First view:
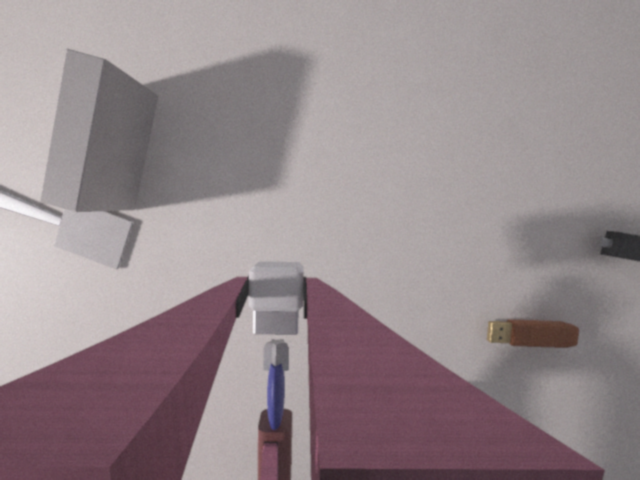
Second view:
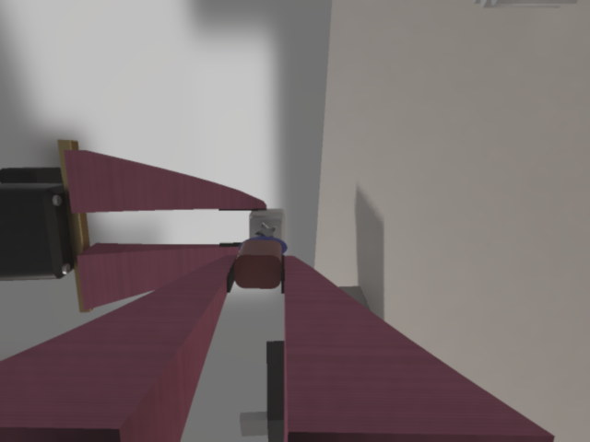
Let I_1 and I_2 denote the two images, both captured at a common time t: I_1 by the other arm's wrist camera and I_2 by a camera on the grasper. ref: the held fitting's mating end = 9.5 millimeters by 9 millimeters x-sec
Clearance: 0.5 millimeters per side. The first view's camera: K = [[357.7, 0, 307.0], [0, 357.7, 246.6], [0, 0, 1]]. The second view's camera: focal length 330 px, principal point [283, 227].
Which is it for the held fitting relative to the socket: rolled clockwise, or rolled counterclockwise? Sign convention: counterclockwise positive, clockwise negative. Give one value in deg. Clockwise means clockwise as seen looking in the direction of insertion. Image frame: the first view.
0
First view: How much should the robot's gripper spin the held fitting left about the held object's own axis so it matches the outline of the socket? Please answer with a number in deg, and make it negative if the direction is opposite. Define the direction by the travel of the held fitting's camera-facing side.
0
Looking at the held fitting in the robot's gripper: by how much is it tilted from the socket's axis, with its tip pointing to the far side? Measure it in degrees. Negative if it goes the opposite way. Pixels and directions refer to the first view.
0
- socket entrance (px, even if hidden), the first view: [276, 327]
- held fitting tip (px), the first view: [276, 341]
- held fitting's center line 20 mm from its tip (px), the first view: [276, 393]
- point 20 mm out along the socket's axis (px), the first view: [276, 379]
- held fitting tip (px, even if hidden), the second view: [265, 236]
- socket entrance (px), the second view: [266, 233]
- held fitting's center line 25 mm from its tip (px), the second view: [262, 251]
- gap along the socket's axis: 5 mm
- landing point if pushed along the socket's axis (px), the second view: [266, 233]
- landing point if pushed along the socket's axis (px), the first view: [276, 327]
